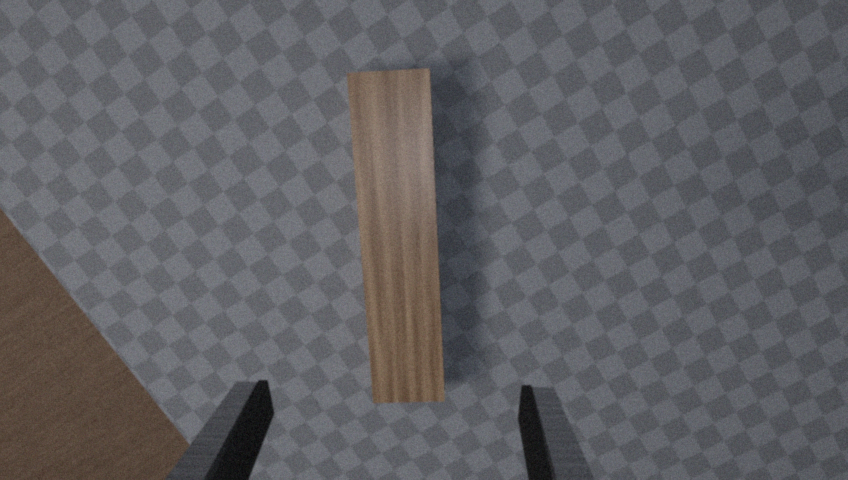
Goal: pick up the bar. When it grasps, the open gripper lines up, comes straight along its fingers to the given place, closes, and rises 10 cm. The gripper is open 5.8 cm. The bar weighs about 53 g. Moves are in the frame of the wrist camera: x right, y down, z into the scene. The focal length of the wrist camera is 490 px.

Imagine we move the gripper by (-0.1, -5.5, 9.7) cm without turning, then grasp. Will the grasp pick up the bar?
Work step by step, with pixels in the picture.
Open fingertips: (338, 197) and (472, 197)
Their height above the table: 2.2 cm
Way in: clear.
Between the pads: nothing. They close 0.4 cm short of it.
Answer: No
